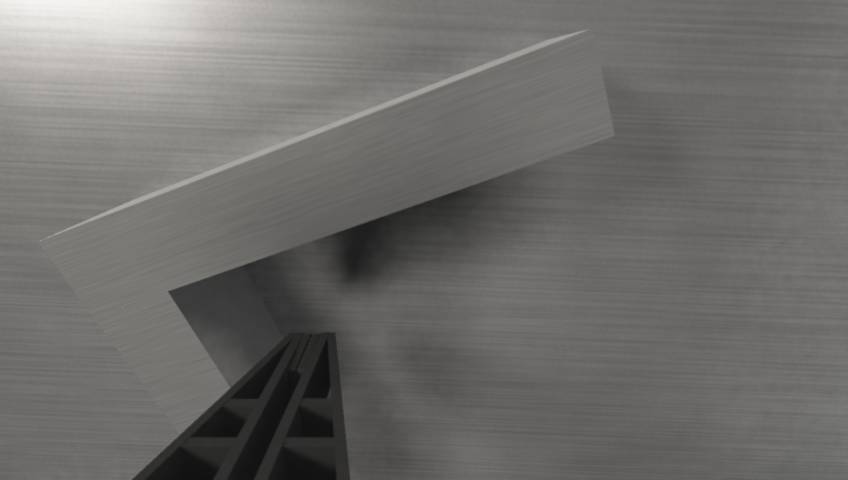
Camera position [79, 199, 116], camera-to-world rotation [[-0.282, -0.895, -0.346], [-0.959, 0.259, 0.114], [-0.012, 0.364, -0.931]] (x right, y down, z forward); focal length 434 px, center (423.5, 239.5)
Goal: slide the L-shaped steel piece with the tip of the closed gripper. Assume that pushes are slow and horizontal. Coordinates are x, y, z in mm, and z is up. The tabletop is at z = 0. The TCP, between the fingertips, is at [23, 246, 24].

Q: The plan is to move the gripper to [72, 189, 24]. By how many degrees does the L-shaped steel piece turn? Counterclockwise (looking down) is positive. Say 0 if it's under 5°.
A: 15

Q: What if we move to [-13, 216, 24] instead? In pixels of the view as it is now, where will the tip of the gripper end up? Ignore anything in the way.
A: [463, 433]

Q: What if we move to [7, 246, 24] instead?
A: [337, 402]
